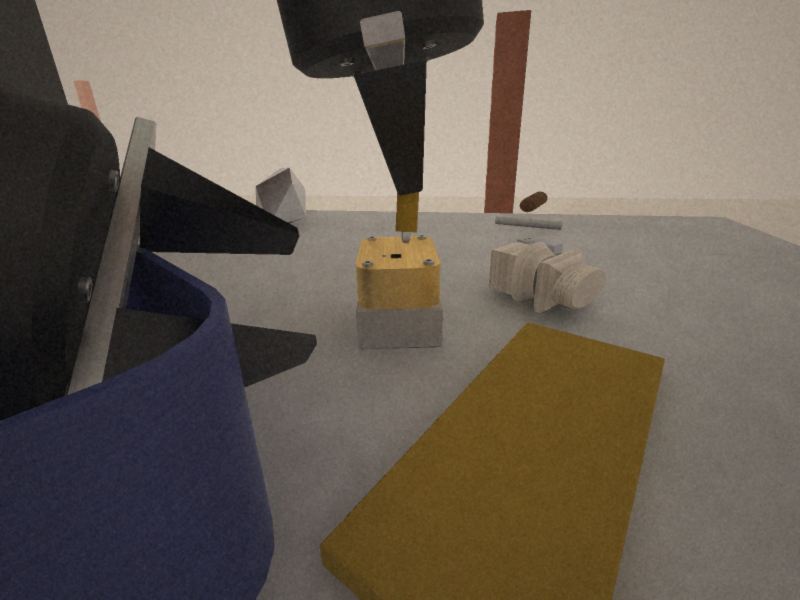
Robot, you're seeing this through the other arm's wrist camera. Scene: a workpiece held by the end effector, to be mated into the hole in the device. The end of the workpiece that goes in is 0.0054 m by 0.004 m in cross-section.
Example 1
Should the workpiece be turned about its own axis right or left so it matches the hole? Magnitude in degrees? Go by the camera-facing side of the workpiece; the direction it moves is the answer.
Hard to tell from this view: somewhere between 25° left and 13° right. I'd look again from closer, or from another side.

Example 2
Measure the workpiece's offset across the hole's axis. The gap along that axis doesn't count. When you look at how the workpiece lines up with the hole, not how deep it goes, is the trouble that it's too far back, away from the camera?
No

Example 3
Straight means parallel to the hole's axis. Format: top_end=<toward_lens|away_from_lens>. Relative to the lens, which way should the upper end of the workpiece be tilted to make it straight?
top_end=toward_lens

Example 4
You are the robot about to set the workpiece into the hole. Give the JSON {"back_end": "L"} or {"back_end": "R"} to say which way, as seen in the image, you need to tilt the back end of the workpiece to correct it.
{"back_end": "L"}

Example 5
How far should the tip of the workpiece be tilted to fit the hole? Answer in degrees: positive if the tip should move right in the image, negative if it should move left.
+4°

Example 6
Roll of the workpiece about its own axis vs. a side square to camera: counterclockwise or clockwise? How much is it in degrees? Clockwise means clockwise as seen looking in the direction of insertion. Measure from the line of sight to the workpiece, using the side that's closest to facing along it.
Unclear from this view: somewhere between 12° clockwise and 26° counterclockwise. A closer look or another angle would help.

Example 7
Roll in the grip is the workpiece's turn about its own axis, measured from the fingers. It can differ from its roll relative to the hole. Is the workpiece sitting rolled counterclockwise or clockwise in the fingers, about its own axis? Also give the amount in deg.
Can't tell exactly from this view: somewhere between 22° clockwise and 16° counterclockwise. I'd look again from closer, or from another side.

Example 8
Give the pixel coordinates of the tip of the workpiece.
(405, 243)

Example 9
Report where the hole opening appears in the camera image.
(395, 256)

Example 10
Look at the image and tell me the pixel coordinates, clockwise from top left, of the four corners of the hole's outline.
(390, 254), (400, 253), (401, 257), (390, 258)

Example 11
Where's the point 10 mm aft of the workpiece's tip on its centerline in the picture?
(406, 219)

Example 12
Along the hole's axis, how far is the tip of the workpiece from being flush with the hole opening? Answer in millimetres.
9 mm

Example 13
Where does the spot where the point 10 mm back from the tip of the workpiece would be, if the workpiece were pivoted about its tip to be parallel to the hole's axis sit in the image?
(405, 220)

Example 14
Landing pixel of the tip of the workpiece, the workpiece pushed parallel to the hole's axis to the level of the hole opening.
(405, 263)
